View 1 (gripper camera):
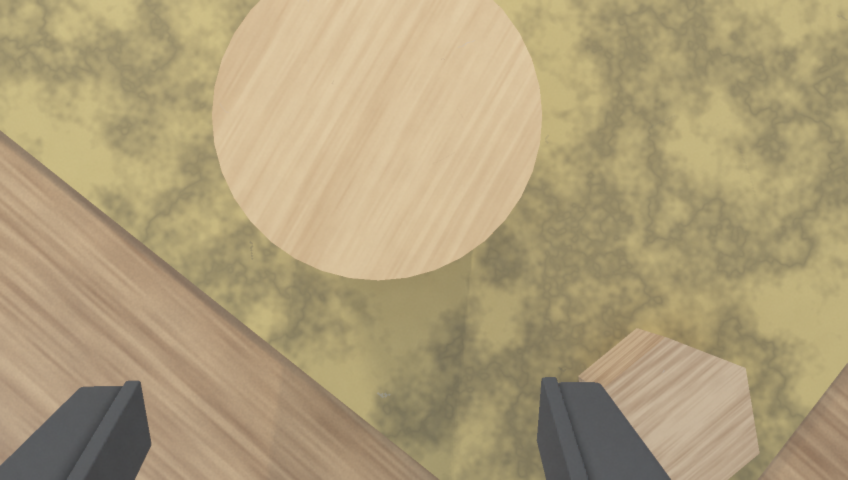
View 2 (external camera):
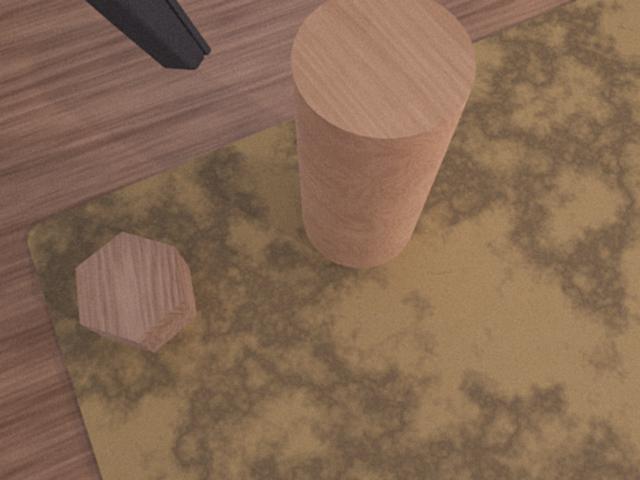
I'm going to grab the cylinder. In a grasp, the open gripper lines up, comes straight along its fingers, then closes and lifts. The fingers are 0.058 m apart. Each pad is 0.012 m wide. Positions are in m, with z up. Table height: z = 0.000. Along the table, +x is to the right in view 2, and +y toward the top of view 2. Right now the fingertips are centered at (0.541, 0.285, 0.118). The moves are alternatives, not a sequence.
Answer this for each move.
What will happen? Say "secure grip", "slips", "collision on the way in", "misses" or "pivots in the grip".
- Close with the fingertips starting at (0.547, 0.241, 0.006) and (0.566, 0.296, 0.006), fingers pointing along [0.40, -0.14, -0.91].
slips
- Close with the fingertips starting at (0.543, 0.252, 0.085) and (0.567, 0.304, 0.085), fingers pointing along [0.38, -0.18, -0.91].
slips
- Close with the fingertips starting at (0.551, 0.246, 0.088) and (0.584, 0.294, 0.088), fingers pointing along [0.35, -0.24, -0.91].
secure grip
